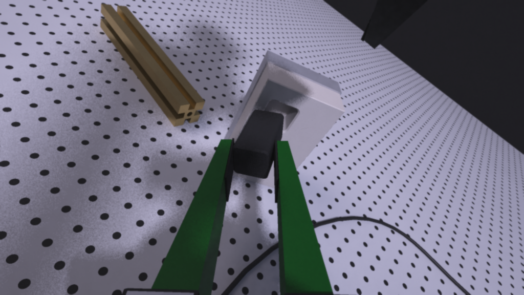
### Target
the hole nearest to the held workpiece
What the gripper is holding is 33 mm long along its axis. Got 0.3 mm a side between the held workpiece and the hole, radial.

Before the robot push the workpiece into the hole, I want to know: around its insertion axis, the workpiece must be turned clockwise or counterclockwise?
Clockwise
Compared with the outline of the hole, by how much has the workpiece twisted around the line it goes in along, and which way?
Anticlockwise, 24°.
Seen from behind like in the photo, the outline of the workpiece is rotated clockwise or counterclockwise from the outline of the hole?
counterclockwise
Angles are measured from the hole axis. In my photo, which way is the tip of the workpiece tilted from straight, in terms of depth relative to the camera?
Away from the camera
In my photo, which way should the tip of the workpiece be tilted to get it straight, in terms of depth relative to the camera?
Toward the camera
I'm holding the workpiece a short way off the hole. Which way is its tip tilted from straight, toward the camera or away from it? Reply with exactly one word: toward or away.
away
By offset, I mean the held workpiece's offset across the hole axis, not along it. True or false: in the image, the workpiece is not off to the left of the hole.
False
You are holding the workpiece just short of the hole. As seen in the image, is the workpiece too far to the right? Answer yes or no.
No
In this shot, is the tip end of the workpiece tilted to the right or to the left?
It's tilted to the right.
